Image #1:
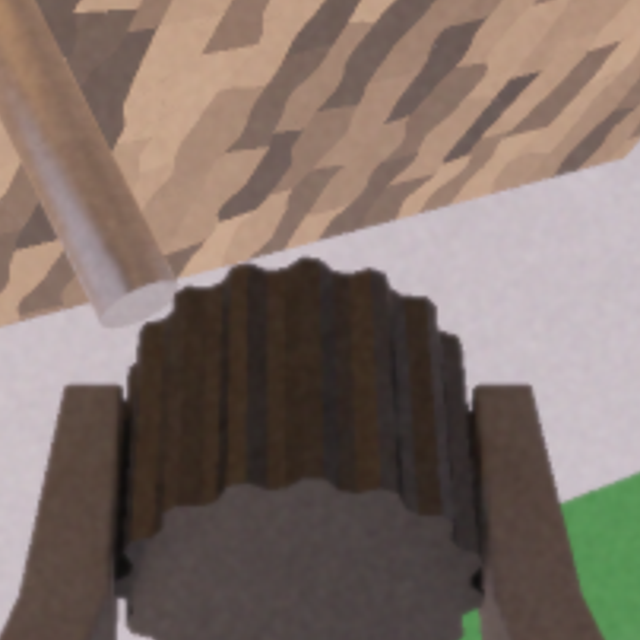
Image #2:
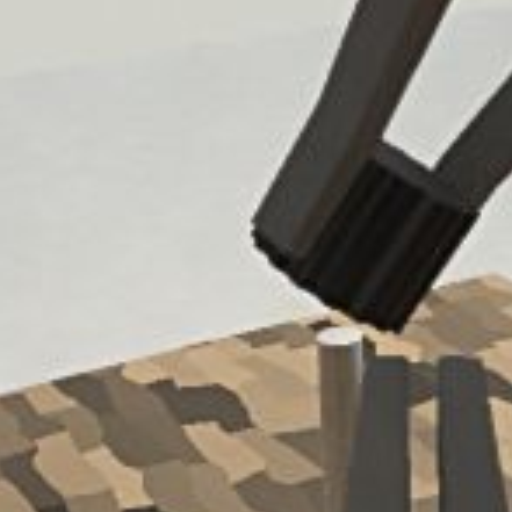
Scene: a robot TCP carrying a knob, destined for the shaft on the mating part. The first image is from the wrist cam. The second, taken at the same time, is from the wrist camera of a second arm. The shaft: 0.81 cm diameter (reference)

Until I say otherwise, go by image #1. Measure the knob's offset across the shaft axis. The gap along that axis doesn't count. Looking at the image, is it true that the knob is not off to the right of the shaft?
No
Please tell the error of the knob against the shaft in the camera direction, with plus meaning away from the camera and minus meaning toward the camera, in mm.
-4 mm
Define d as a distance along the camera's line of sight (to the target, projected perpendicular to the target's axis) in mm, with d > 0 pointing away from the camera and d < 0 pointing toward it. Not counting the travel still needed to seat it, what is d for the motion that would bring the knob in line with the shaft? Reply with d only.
4
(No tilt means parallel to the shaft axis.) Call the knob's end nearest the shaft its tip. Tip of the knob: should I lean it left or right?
Left.
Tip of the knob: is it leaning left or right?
Right.
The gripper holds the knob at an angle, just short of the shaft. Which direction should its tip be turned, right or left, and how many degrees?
Left, 20.5 degrees
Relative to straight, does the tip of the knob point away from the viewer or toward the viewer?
away
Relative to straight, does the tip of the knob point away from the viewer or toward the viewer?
away
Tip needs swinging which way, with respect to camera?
Toward the camera.
